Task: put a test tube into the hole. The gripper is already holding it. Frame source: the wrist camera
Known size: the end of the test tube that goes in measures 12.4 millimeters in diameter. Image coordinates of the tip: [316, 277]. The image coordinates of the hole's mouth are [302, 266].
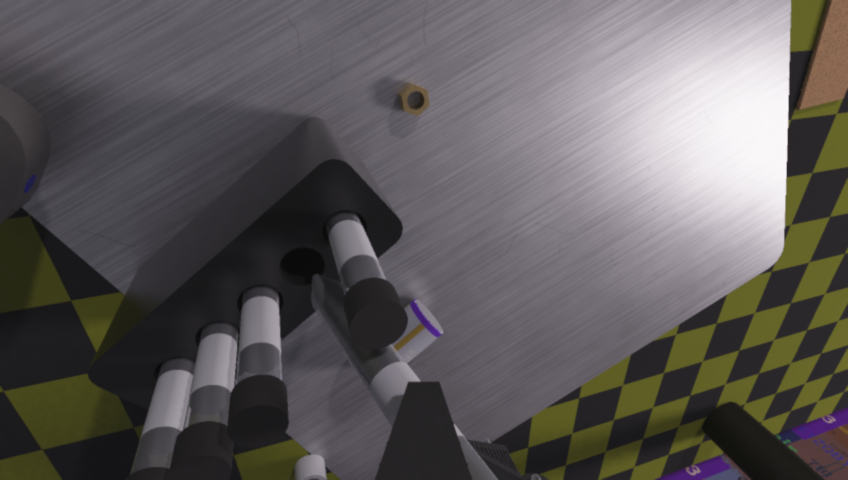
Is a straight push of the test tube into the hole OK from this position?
Not yet. Swing the test tube's tail end 16.3 degrees left and 7.8 degrees toward the camera, pivoting on its tip. Move the test tube 0.004 m left. Then slide it straight in.
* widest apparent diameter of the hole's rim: 46 px
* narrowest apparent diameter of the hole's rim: 38 px
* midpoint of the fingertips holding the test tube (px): [423, 411]
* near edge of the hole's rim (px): [299, 247]
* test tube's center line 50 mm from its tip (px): [389, 378]
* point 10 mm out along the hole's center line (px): [304, 281]
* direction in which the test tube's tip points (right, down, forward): [-0.56, -0.49, 0.67]
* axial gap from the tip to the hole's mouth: 0.009 m
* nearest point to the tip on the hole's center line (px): [304, 279]
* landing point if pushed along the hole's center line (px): [313, 265]
